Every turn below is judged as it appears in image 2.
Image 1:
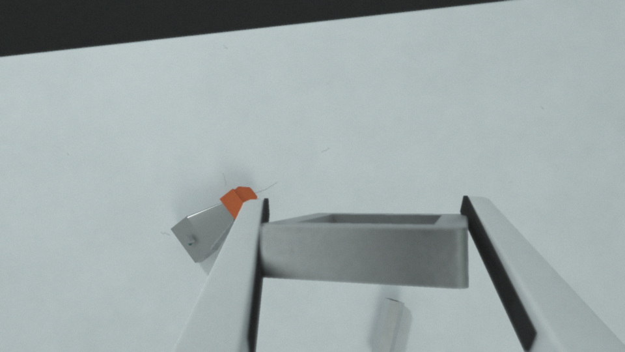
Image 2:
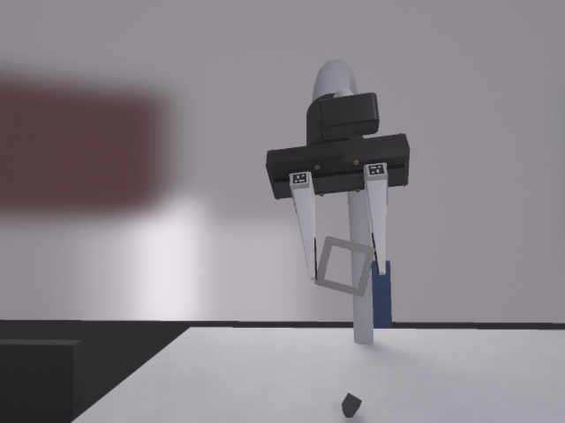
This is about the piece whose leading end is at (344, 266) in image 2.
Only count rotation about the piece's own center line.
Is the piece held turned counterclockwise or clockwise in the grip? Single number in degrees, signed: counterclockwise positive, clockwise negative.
-19

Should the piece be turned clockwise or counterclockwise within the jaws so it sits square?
counterclockwise
